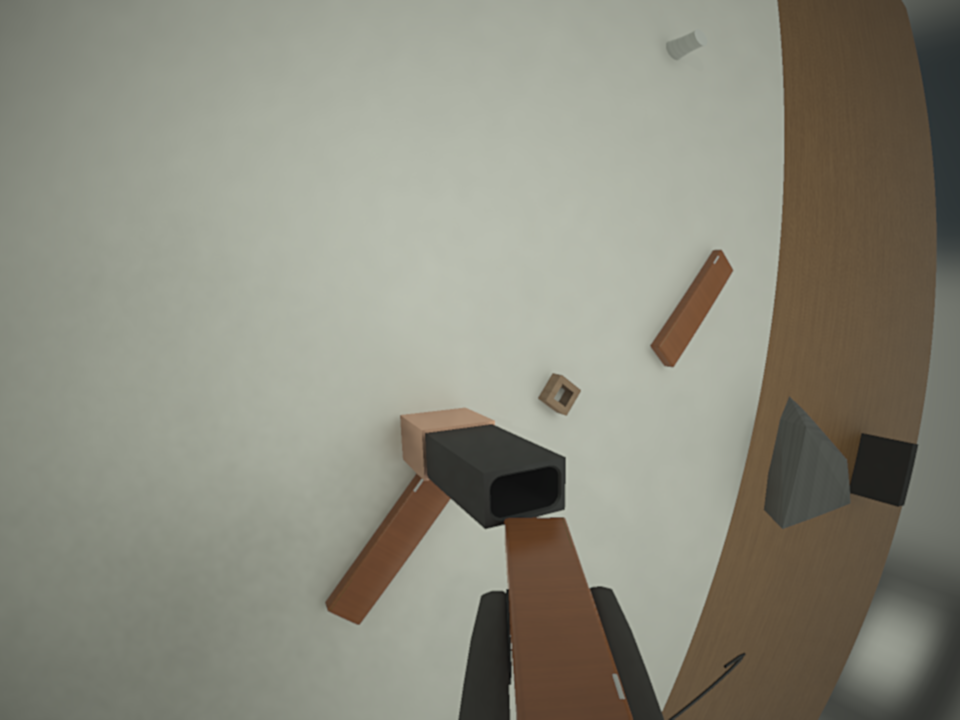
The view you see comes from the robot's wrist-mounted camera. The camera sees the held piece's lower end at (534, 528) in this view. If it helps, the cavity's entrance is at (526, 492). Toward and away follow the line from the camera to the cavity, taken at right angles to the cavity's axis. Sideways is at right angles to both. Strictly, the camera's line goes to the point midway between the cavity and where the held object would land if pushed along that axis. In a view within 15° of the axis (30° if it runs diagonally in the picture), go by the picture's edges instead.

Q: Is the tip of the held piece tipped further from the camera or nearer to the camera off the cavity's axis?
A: further
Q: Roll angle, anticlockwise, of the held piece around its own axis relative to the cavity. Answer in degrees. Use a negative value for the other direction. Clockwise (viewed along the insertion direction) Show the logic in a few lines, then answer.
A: Across its tip, its midline runs from (507, 528) to (562, 527)
Matched to the cavity, that would run from (507, 529) to (562, 527)
So it's rolled about 1° clockwise
So: -1
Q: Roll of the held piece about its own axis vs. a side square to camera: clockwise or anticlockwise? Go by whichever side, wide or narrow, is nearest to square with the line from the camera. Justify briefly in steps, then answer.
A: Across its tip, its midline runs from (507, 528) to (562, 527)
Square to the camera, that would run from (507, 533) to (561, 522)
So it's rolled about 11° clockwise
So: clockwise
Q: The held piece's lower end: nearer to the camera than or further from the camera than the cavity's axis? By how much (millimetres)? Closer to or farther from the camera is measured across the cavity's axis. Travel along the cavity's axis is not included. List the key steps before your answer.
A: Tip at (534, 528), cavity at (526, 492)
Gap along the axis ≈ 4.9 mm
Pushed straight in, it lands at (526, 522)
Its miss has a component of 17.0 px further from the camera
Scale that way ≈ 2.53 px/mm
Offset = 17.0 / 2.53 = 6.7 mm
So: further, 6.7 mm
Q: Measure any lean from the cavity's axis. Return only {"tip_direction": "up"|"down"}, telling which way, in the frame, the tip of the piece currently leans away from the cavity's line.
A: {"tip_direction": "up"}
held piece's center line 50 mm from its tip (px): (554, 626)
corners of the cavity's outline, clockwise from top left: (490, 479), (559, 465), (559, 504), (491, 521)
